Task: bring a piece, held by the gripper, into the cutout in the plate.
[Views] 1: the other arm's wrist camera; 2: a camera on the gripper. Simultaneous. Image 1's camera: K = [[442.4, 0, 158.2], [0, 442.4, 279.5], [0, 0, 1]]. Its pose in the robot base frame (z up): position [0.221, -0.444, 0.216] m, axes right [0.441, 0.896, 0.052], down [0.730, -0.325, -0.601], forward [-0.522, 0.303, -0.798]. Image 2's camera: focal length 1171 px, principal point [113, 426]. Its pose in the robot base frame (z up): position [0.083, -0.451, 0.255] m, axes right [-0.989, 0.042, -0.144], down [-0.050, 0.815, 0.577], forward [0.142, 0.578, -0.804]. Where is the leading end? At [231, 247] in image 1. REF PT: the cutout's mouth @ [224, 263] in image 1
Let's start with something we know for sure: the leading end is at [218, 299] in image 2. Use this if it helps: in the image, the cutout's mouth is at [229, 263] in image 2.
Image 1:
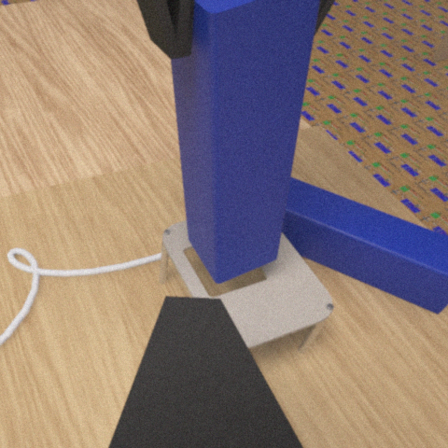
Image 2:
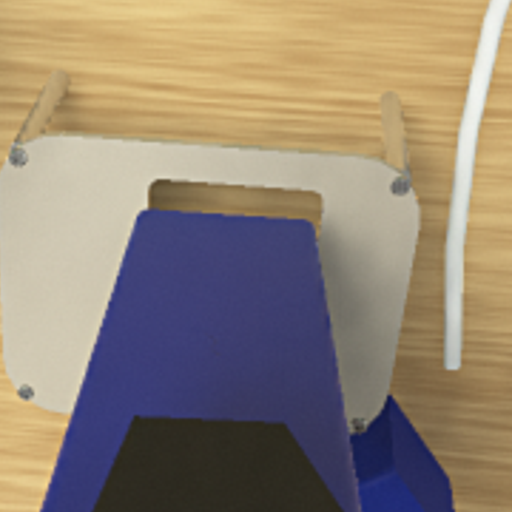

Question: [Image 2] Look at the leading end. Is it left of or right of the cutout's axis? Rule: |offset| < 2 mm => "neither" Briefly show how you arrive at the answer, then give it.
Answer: Leading end at [218, 299], cutout at [229, 263]
Gap along the axis ≈ 15.6 mm
Pushed straight in, it lands at [223, 265]
Its miss has a component of 5.4 px left
Scale that way ≈ 4.44 px/mm
Offset = 5.4 / 4.44 = 1.2 mm
Answer: neither
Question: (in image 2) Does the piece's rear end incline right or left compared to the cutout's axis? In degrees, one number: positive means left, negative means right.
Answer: -1
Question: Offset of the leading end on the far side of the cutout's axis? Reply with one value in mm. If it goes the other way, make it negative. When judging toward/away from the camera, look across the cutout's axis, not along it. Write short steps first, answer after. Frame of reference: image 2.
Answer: Image 2: leading end at [218, 299], cutout at [229, 263]
Image 1: leading end at [231, 247], cutout at [224, 263]
Let g be the gap along the axis, d the offset away from image 2's camera, and s the offset to the right in image 2
s ≈ -1.2 mm
In image 2 it looks 7.9 mm out along the axis: 0.46 g + 0.89 d = 7.9
In image 1 it looks 1.3 mm across the axis (right is positive): 0.8 d - 0.59 s = 1.3
Solving: g = 15.7 mm, d = 0.7 mm
Answer: 0.7
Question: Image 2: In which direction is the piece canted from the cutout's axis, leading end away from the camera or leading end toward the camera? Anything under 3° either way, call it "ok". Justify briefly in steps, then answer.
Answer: If it were straight, the piece would be seen about 29° from end-on
It's seen about 20° from end-on
Its rear end leans 29 - 20 = 9° toward the camera, so its leading end points away from the camera
Answer: Away
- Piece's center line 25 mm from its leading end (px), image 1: [232, 216]
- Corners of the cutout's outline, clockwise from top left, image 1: [181, 249], [237, 233], [269, 279], [210, 298]
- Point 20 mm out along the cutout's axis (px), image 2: [223, 307]
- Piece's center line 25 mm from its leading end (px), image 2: [215, 342]
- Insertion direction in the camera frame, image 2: [0.14, -0.58, 0.80]
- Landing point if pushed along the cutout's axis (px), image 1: [226, 265]
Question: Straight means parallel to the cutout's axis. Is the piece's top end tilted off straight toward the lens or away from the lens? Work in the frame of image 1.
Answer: Toward the lens, 5 degrees.
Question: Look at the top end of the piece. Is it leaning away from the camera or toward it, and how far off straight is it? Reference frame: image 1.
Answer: Toward the camera, 5 degrees
